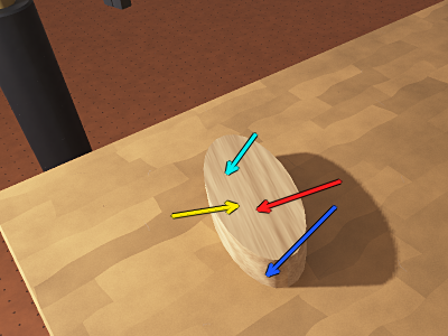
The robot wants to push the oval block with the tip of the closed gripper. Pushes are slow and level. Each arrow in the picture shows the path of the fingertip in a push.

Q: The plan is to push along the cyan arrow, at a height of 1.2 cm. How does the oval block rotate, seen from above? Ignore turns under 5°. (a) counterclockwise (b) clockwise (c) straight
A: a
